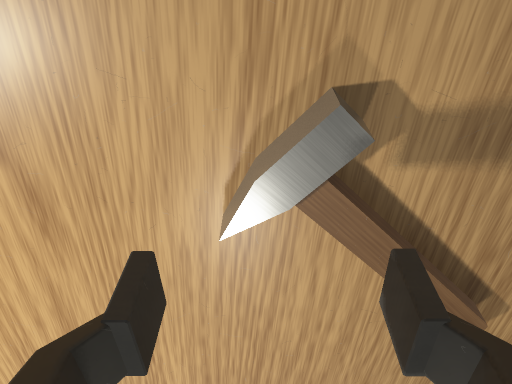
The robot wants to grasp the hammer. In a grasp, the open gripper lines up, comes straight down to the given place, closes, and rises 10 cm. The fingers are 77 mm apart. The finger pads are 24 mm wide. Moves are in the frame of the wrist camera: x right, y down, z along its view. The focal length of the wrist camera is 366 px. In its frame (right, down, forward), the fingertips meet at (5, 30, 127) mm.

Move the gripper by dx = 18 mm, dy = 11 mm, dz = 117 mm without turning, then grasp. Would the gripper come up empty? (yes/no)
yes
